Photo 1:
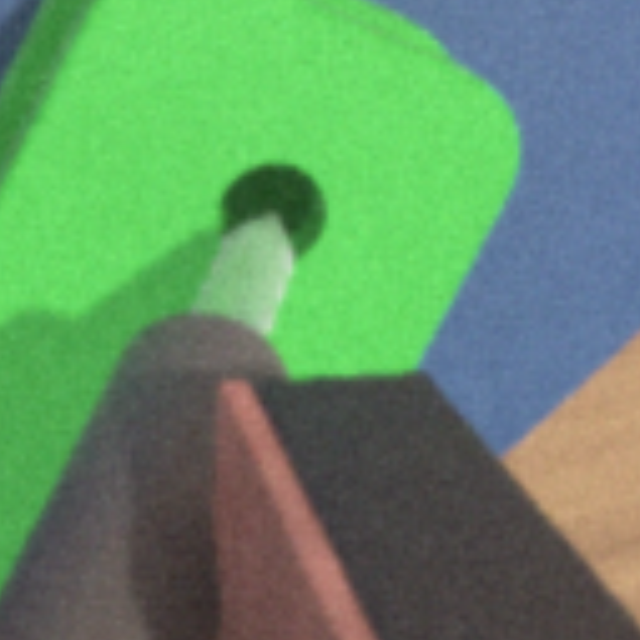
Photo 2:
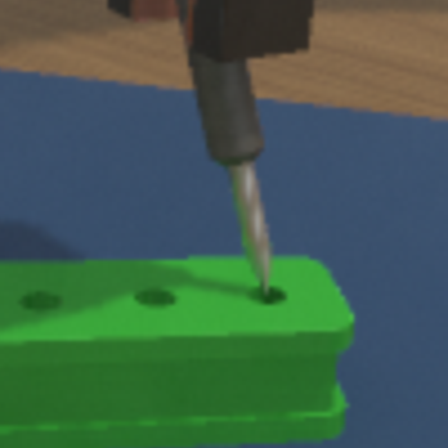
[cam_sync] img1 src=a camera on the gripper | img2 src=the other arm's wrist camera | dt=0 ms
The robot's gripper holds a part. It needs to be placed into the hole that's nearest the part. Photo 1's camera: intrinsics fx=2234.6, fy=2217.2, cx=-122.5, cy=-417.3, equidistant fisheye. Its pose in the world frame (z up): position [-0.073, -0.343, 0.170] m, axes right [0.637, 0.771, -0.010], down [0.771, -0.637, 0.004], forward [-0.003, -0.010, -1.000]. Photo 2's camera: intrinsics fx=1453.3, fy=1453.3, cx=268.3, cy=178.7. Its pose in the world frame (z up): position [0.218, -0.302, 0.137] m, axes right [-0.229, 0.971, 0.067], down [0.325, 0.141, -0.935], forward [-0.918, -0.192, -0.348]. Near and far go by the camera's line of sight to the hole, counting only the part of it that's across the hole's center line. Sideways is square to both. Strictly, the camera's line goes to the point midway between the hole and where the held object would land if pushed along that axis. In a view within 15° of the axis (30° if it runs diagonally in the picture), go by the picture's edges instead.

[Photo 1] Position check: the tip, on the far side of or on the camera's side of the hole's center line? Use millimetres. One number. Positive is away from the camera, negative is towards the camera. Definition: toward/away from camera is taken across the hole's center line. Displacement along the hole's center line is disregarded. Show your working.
Photo 1: tip at [272, 217], hole at [271, 215]
Photo 2: tip at [266, 293], hole at [266, 295]
Let g be the gap along the axis, d the offset away from photo 1's camera, and s the offset to the right in photo 1
s ≈ 0.0 mm
In photo 1 it looks 0.1 mm out along the axis: 0.33 g + 0.94 d = 0.1
In photo 2 it looks 0.2 mm out along the axis: 0.91 g - 0.39 d - 0.15 s = 0.2
Solving: g = 0.2 mm, d = 0.0 mm
=> 0.0
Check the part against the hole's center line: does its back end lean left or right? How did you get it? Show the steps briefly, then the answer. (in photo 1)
Tip at [272, 217]
50 mm back along its center line: [118, 595]
If it were straight, that would be at [439, 506]
The difference has a component of 325.6 px left
At about 20.98 px/mm, that's 325.6 / 20.98 = 15.5 mm
Its back end leans asin(15.5 / 50) = 18° that way, so its tip points right
=> left
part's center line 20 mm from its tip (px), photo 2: [244, 190]
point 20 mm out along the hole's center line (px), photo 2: [274, 194]
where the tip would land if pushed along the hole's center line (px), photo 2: [266, 295]
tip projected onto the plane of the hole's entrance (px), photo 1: [271, 216]
